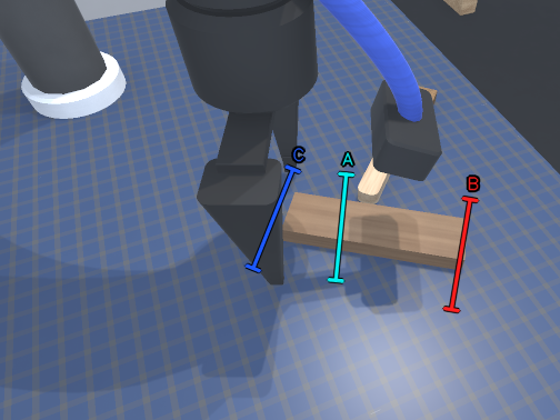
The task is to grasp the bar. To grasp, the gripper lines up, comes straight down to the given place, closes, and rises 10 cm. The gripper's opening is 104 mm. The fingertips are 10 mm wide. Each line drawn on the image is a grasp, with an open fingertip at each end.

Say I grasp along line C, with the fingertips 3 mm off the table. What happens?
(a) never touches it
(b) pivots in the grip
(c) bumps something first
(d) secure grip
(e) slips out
a
